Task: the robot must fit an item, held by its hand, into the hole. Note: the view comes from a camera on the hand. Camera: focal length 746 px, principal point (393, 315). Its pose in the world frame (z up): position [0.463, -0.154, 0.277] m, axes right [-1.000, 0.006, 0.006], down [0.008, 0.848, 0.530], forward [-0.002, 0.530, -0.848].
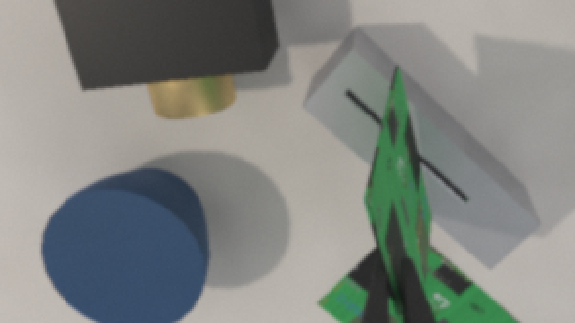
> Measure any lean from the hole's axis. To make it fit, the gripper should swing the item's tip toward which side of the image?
Left

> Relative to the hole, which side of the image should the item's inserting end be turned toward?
Left

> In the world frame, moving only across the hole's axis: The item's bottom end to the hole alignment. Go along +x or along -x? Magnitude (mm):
2.0 mm +x

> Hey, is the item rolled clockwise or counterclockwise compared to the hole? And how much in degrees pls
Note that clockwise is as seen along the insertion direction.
34.4° clockwise

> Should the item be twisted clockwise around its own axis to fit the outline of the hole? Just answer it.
No

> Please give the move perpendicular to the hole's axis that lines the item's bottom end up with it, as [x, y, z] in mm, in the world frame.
[2.0, 2.2, 0.0]

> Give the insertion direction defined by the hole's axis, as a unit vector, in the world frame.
[0.00, 0.00, -1.00]

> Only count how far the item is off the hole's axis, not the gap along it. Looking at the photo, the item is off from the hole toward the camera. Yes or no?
Yes

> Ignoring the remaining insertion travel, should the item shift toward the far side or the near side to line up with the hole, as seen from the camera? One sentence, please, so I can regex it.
It should shift toward the far side.

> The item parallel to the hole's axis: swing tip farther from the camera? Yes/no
Yes

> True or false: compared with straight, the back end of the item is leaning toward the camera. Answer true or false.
false

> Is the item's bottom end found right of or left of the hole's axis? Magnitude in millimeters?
2.2 mm right

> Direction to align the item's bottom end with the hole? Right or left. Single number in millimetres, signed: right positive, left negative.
-2.2

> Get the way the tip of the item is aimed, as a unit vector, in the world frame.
[-0.09, -0.10, -0.99]

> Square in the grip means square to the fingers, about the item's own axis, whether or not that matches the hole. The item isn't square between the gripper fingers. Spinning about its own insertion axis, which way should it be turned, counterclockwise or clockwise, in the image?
clockwise

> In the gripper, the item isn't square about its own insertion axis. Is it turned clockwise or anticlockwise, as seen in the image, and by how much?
anticlockwise, 13.5°
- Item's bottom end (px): (415, 145)
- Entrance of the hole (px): (408, 148)
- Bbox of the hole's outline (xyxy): [346, 91, 466, 201]
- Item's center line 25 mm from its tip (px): (410, 180)
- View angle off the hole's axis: 19.5°
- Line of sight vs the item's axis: 24.8°
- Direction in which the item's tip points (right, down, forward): [0.09, -0.61, 0.79]
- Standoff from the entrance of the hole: 3.1 mm
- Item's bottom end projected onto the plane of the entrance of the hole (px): (414, 142)
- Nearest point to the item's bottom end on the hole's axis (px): (409, 151)
